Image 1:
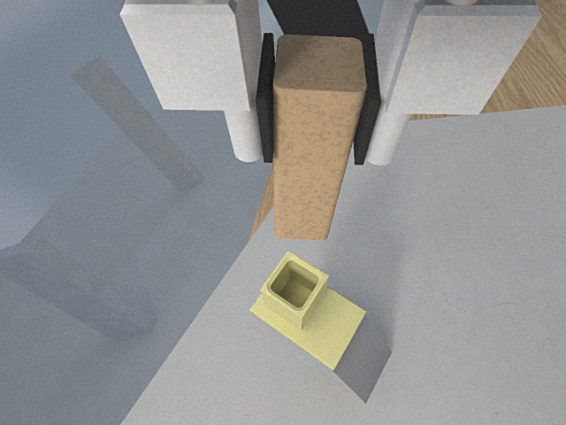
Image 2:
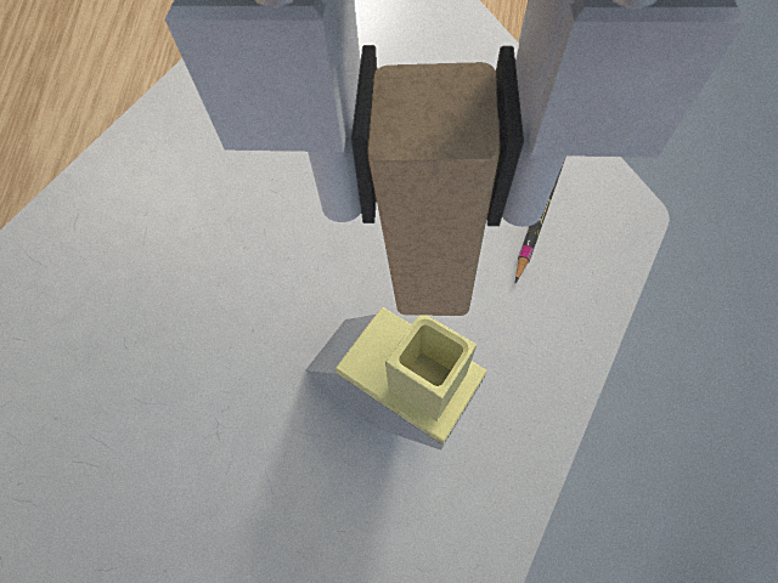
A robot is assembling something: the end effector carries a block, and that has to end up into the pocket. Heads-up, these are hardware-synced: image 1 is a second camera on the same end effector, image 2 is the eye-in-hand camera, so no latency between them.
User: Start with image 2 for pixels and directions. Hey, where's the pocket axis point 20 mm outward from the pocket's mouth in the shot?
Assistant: x=433, y=334
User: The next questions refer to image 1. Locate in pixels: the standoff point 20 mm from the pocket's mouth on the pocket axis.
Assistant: x=294, y=270
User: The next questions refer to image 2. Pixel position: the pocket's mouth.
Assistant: x=431, y=352
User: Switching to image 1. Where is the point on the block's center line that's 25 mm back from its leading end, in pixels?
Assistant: x=306, y=176
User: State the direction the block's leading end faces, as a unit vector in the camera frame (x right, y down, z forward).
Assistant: [-0.02, 0.54, 0.84]
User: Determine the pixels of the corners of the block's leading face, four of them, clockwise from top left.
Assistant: x=276, y=193, x=327, y=196, x=328, y=241, x=273, y=238
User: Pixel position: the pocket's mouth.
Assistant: x=294, y=282
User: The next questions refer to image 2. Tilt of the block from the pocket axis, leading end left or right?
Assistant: right
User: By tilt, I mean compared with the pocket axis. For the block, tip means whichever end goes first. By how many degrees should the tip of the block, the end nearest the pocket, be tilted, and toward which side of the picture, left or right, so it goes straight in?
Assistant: 2° to the left
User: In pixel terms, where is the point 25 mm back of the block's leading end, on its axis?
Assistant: x=433, y=239
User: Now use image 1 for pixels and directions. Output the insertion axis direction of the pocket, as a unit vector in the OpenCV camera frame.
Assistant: [0.03, 0.47, 0.88]
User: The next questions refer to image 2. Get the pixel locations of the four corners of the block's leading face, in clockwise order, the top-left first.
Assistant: x=399, y=250, x=468, y=251, x=469, y=316, x=396, y=315
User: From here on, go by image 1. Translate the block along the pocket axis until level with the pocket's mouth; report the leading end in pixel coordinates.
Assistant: x=299, y=273
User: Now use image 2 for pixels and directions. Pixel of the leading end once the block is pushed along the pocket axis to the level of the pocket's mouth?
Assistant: x=425, y=364
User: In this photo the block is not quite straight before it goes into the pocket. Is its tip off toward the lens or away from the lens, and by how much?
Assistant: Away from the lens, 5°
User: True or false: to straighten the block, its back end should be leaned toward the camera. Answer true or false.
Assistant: false
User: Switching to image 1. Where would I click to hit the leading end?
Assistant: x=301, y=216
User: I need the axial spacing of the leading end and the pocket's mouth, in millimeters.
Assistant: 70.7
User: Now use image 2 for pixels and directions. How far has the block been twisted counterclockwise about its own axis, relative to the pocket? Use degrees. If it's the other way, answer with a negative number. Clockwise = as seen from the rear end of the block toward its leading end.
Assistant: 31
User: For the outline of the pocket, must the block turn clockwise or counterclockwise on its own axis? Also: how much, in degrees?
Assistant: 31 degrees clockwise
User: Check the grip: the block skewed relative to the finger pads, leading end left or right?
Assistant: right
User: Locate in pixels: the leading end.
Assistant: x=433, y=282
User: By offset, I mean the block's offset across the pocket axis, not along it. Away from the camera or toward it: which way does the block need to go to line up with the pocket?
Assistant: away
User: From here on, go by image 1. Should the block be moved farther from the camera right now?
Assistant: No
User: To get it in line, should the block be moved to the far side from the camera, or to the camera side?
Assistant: To the camera side, 5.0 mm.
